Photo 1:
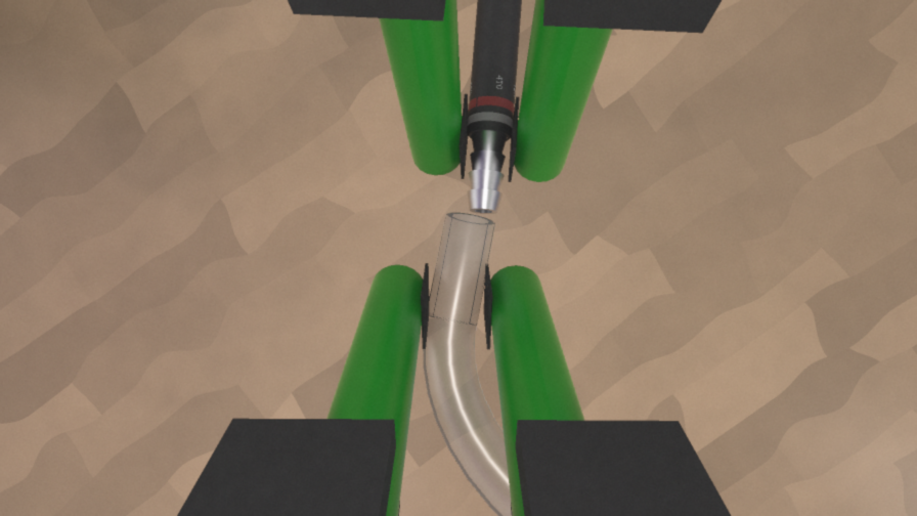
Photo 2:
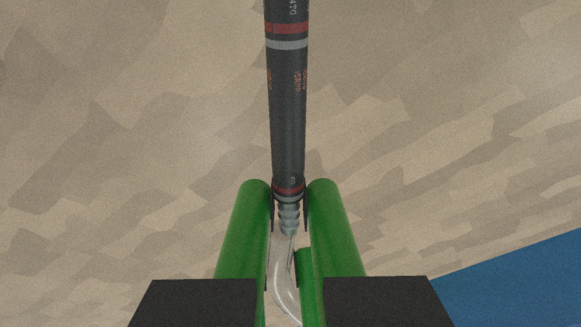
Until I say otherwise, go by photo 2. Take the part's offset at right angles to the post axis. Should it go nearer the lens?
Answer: Yes
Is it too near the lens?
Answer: No
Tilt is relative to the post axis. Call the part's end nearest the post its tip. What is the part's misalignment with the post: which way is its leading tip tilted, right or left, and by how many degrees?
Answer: Right, 6.1 degrees
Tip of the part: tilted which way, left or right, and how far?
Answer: 6.1° to the right
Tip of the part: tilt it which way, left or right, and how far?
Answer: 6.1° to the left
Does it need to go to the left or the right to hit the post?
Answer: right
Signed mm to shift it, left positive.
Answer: -3.2 mm
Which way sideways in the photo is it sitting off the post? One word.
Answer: left
